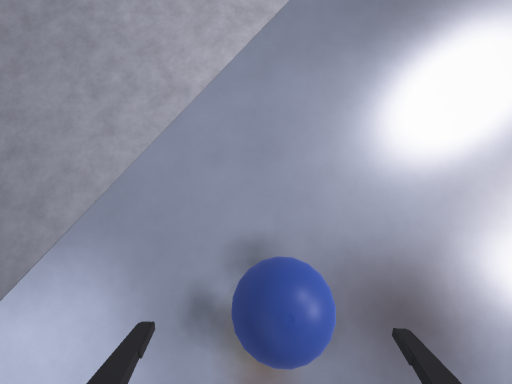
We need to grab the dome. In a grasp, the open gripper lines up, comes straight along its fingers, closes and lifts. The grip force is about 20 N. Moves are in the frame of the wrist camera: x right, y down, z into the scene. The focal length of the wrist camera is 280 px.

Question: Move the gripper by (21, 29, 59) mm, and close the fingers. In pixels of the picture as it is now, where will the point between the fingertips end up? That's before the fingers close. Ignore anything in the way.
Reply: (300, 328)

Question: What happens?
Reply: It's held firmly, and lifts cleanly.

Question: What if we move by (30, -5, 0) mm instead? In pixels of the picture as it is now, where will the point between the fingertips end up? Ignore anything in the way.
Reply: (342, 316)

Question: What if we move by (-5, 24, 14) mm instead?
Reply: (262, 363)
